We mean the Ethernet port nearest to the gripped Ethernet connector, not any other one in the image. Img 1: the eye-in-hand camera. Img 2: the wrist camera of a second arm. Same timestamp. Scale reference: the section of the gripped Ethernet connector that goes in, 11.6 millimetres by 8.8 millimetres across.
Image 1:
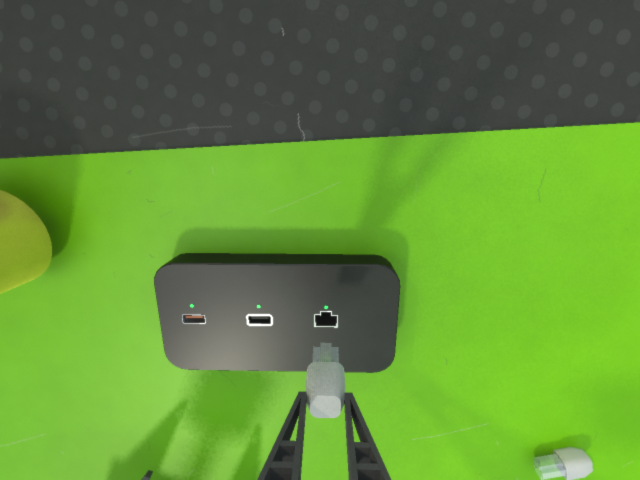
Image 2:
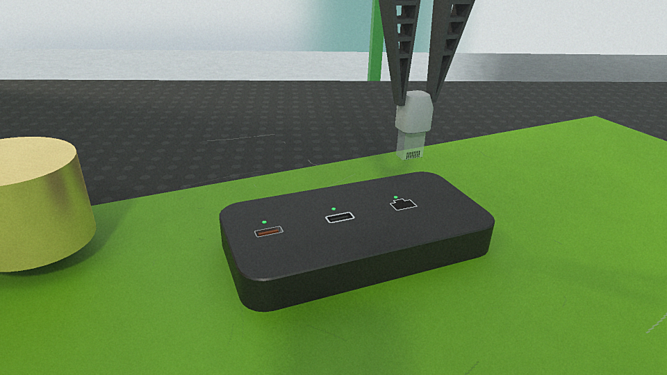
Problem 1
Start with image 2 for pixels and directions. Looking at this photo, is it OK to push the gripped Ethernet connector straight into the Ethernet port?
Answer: Yes. It's lined up and straight, so slide it straight in.
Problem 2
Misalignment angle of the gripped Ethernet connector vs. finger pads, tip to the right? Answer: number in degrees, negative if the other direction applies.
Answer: 0
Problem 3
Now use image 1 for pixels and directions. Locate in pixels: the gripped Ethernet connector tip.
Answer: (325, 352)
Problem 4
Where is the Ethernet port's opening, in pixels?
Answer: (326, 320)
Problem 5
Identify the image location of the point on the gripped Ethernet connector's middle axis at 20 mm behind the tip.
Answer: (325, 383)
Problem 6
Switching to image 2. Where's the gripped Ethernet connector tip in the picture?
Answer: (409, 156)
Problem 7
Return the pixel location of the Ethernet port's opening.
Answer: (403, 205)
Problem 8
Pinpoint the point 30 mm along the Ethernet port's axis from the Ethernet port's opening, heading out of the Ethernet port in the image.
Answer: (409, 153)
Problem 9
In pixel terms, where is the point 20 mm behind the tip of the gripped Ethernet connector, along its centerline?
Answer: (413, 118)
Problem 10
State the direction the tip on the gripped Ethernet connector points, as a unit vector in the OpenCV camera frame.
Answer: [-0.03, 0.88, 0.48]
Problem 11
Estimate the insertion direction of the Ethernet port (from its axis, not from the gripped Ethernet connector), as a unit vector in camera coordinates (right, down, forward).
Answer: [-0.03, 0.88, 0.48]
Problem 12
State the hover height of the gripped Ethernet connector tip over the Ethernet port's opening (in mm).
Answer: 29
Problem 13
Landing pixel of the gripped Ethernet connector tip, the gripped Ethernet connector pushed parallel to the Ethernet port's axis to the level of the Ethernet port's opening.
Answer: (403, 205)
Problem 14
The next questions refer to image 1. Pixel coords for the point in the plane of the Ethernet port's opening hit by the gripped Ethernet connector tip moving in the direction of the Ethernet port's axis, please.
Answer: (326, 320)
